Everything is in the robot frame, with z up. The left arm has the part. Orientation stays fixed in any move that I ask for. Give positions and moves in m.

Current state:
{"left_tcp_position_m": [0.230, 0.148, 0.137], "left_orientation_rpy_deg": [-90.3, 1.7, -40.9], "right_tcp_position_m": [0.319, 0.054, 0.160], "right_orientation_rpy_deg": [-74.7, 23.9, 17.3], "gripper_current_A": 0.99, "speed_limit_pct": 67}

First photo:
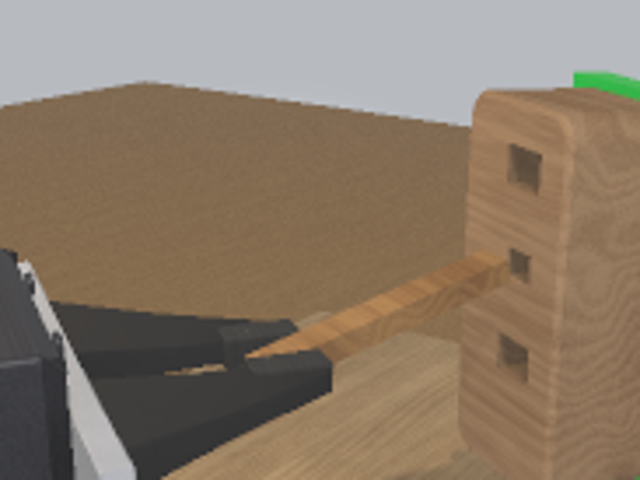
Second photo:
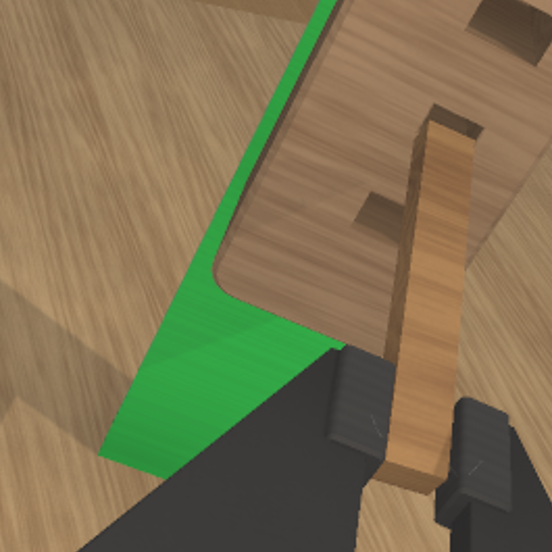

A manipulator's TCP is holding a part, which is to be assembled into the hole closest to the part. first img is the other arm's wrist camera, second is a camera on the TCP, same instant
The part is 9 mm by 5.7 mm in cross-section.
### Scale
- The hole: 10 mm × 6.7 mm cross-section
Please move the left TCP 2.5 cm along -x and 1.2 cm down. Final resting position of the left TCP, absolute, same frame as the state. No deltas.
[0.205, 0.148, 0.125]
